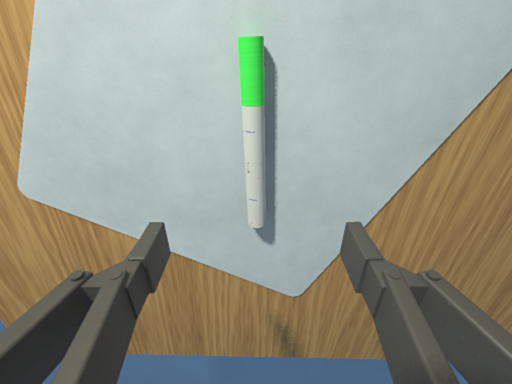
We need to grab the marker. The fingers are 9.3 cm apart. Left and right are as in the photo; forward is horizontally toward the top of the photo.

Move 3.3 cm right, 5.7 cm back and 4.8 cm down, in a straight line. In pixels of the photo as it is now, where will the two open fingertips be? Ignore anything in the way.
(238, 255) and (353, 254)

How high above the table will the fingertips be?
3.7 cm

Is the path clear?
Yes.
